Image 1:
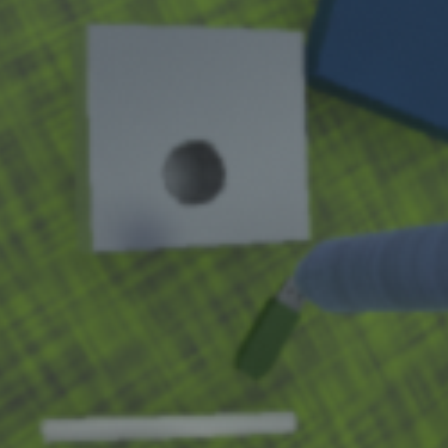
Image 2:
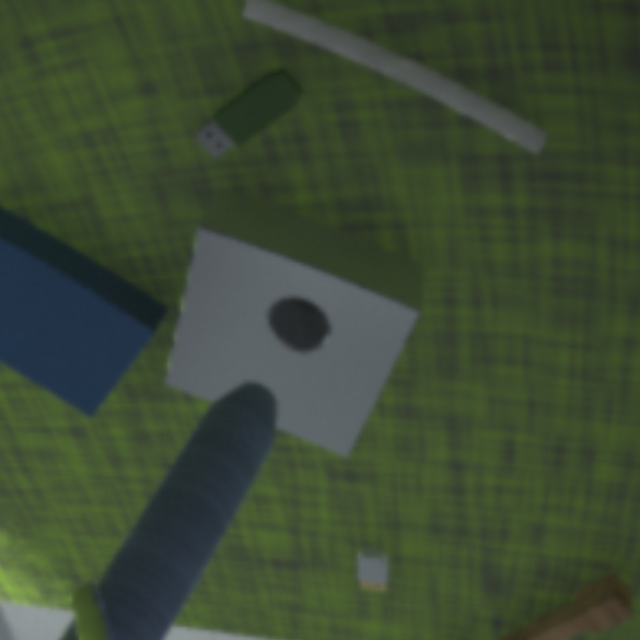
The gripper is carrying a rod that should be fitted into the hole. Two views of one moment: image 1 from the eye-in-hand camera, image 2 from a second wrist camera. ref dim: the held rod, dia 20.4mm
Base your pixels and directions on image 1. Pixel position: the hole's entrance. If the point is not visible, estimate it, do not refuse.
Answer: [196, 173]
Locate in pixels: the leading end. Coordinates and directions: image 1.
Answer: [312, 278]
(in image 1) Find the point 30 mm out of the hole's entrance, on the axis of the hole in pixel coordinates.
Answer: [223, 169]
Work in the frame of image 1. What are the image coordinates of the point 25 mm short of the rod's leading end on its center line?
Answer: [362, 273]
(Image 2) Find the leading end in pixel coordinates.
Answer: [257, 398]
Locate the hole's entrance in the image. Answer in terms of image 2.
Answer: [298, 325]
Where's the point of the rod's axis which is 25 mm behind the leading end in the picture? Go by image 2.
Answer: [222, 459]
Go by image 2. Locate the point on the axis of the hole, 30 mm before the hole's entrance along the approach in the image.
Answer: [283, 371]
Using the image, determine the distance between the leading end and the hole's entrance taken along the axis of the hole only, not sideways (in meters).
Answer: 0.0873 m
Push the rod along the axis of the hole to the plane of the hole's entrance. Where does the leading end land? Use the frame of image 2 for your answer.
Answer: [308, 249]
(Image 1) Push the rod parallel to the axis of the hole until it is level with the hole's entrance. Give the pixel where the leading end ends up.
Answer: [213, 263]
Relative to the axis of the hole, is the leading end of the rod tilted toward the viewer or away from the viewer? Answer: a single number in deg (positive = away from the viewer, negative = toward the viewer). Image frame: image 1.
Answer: -7
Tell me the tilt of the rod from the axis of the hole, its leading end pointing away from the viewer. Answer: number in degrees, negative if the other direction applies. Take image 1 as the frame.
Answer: -7
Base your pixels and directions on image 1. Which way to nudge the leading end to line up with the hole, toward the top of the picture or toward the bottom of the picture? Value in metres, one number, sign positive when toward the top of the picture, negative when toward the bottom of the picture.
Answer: 0.0335
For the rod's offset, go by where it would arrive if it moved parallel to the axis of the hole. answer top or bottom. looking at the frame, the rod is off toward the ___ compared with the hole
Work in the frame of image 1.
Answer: bottom
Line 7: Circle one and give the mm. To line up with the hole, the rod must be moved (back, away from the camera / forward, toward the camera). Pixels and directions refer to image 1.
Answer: Forward, toward the camera, 7.0 mm
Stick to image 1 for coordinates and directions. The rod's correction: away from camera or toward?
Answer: Toward the camera.
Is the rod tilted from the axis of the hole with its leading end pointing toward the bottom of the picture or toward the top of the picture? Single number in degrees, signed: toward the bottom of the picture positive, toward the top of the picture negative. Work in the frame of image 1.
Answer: 6
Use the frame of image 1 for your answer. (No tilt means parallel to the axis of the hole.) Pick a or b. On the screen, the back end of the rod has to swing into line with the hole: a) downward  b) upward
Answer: a
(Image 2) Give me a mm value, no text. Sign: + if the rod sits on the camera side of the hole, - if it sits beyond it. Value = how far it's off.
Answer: 33.9
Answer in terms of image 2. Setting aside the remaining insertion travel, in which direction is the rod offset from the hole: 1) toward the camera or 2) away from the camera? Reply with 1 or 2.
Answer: 1
